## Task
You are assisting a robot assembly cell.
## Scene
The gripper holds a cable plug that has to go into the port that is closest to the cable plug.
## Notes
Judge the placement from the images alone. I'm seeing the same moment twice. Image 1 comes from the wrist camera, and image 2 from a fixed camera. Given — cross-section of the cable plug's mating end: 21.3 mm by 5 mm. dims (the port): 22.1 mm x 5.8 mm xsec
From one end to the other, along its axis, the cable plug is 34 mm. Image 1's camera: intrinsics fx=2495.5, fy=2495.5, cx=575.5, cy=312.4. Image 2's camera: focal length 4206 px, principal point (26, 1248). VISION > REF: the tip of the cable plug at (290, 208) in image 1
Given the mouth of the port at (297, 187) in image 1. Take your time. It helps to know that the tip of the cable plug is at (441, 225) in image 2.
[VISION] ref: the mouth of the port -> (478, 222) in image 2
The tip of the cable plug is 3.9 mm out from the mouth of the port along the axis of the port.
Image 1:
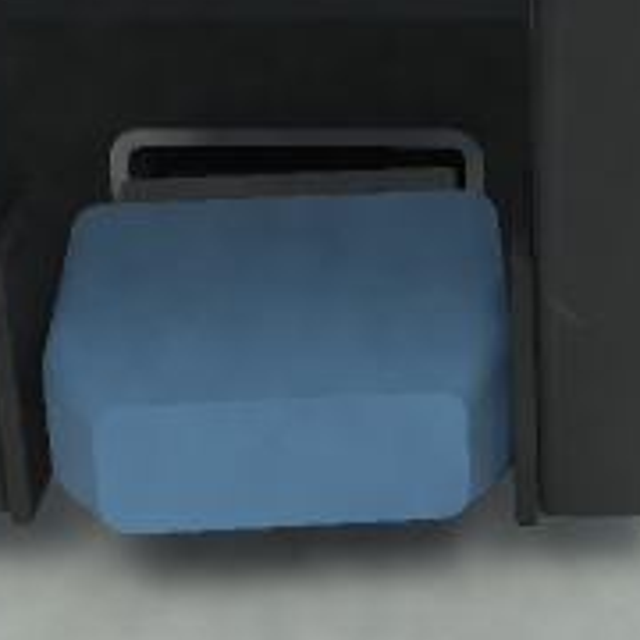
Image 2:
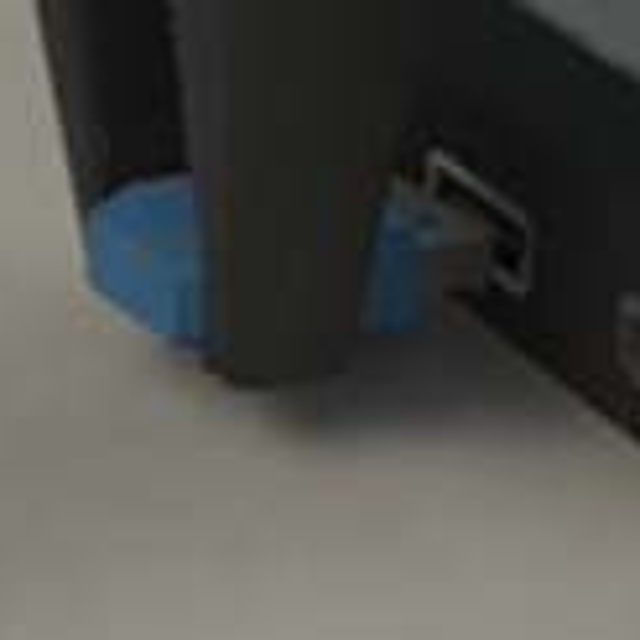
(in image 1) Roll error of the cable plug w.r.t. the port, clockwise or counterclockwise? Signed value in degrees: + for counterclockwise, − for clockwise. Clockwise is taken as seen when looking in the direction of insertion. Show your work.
Across its leading end, its midline runs from (122, 215) to (456, 201)
Matched to the port, that would run from (122, 215) to (456, 201)
So it's rolled about 0°
Answer: 0

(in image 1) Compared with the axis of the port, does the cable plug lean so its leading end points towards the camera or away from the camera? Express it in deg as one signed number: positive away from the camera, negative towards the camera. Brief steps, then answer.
If it were straight, the cable plug would be seen about 25° from end-on
It's seen about 23° from end-on
Its tail end leans 25 - 23 = 2° towards the camera, so its leading end points away from the camera
Answer: 2

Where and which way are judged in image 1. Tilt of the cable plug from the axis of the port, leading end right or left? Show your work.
Leading end at (290, 208)
30 mm back along its center line: (284, 429)
If it were straight, that would be at (224, 433)
The difference has a component of 56.7 px right
At about 18.86 px/mm, that's 56.7 / 18.86 = 3.0 mm
Its tail end leans asin(3.0 / 30) = 6° that way, so its leading end points left
Answer: Left

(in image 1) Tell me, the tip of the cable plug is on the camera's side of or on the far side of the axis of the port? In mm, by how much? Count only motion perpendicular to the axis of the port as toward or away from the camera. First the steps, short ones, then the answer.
Image 1: leading end at (290, 208), port at (297, 187)
Image 2: leading end at (441, 225), port at (478, 222)
Let g be the gap along the axis, d the offset away from image 1's camera, and s the offset to the right in image 1
s ≈ -0.1 mm
In image 1 it looks 1.4 mm out along the axis: 0.41 g + 0.91 d = 1.4
In image 2 it looks 3.6 mm out along the axis: 0.92 g + 0.24 d - 0.31 s = 3.6
Solving: g = 3.9 mm, d = -0.2 mm
Answer: 0.2 mm to the camera's side
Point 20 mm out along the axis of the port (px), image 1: (258, 321)
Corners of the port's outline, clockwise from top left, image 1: (126, 146), (465, 146), (467, 227), (133, 227)
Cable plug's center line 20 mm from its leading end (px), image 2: (258, 255)
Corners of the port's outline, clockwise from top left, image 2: (434, 160), (526, 227), (523, 286), (432, 217)
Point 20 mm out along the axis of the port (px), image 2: (287, 247)
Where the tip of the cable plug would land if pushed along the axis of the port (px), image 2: (478, 220)
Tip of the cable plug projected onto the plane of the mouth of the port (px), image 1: (297, 184)
